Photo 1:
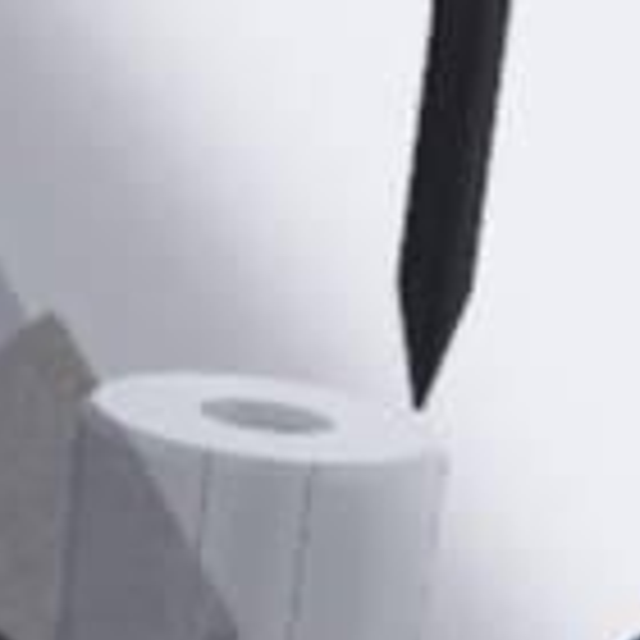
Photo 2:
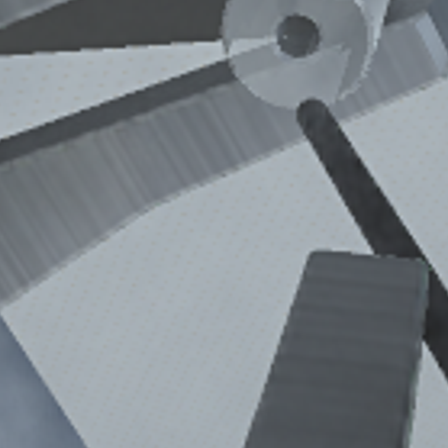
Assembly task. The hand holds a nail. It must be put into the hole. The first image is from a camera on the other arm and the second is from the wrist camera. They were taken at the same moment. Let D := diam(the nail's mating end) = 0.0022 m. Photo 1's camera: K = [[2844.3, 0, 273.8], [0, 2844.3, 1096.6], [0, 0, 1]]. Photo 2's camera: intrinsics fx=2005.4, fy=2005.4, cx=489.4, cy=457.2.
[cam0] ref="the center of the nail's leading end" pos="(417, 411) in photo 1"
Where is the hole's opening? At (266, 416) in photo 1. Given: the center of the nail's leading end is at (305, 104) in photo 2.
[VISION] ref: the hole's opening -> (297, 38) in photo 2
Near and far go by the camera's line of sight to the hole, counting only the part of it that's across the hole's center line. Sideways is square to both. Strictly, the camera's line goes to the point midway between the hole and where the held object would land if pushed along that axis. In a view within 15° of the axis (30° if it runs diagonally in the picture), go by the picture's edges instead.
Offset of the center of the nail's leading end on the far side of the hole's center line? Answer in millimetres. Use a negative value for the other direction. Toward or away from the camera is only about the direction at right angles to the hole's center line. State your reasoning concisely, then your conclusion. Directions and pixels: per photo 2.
Photo 2: leading end at (305, 104), hole at (297, 38)
Photo 1: leading end at (417, 411), hole at (266, 416)
Let g be the gap along the axis, d the offset away from photo 2's camera, and s the offset to the right in photo 2
s ≈ 2.1 mm
In photo 2 it looks 3.9 mm out along the axis: 0.33 g + 0.94 d - 0.02 s = 3.9
In photo 1 it looks 0.6 mm out along the axis: 0.98 g - 0.16 d + 0.15 s = 0.6
Solving: g = 0.9 mm, d = 3.9 mm
Final answer: 3.9
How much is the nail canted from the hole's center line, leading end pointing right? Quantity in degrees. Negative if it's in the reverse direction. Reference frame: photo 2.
-11
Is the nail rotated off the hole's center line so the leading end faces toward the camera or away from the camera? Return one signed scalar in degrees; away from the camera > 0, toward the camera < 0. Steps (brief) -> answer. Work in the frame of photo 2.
Leading end at (305, 104)
30 mm back along its center line: (378, 221)
If it were straight, that would be at (241, 287)
The difference has a component of 102.4 px toward the camera
At about 16.55 px/mm, that's 102.4 / 16.55 = 6.2 mm
Its rear end leans asin(6.2 / 30) = 12° that way, so its leading end points away from the camera
Final answer: 12
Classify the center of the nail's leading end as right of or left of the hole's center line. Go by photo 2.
right
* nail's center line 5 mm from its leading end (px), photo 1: (442, 222)
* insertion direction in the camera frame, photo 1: [-0.12, 0.89, 0.44]
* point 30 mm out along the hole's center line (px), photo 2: (229, 208)
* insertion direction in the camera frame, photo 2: [0.04, -0.49, 0.87]
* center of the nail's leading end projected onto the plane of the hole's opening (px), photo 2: (307, 99)
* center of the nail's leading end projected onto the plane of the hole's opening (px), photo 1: (412, 446)
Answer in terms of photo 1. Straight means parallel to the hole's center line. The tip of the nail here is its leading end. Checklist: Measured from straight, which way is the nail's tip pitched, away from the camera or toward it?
The tip is pitched 16° toward the camera.
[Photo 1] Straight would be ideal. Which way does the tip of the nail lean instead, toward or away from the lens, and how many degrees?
Toward the lens, 16°
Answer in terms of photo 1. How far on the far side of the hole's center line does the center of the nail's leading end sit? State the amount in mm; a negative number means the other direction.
-1.3
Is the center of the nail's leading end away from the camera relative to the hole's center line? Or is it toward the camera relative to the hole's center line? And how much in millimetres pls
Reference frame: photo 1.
toward, 1.3 mm
